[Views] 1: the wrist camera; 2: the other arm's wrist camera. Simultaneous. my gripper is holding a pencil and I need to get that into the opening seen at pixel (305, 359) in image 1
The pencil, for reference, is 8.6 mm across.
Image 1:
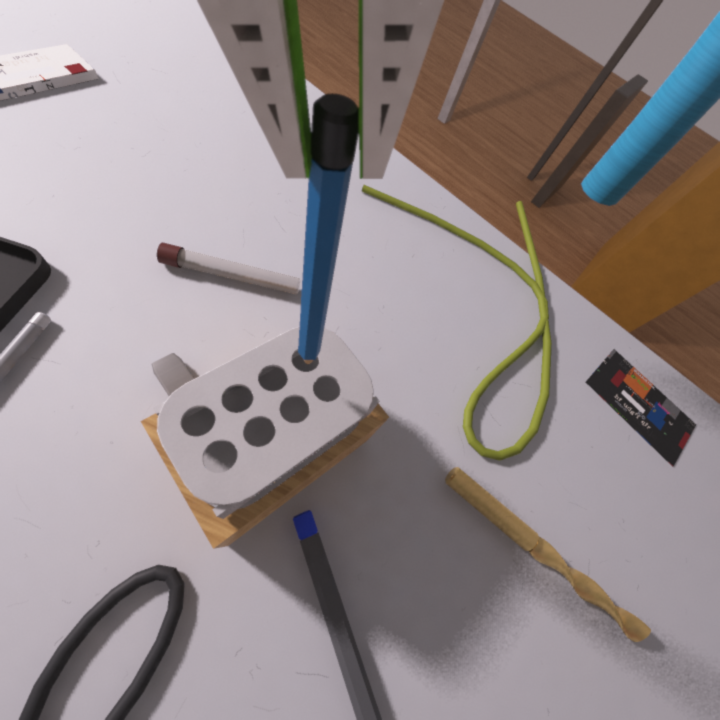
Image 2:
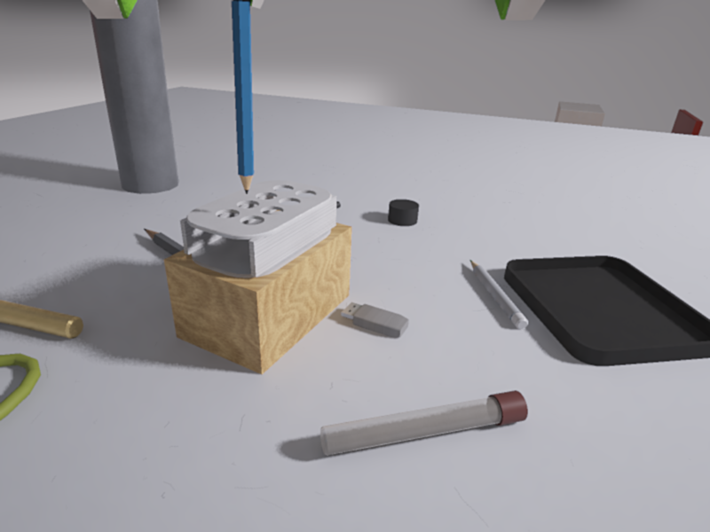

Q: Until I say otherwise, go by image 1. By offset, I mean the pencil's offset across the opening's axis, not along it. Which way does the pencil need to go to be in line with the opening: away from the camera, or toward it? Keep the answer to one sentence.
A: It needs to go away from the camera.
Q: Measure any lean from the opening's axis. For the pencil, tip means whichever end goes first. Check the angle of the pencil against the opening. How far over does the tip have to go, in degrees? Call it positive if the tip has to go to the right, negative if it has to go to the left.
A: -2°
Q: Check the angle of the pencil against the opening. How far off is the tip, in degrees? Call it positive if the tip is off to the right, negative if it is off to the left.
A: +2°
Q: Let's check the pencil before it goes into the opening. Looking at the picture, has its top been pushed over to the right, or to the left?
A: Left
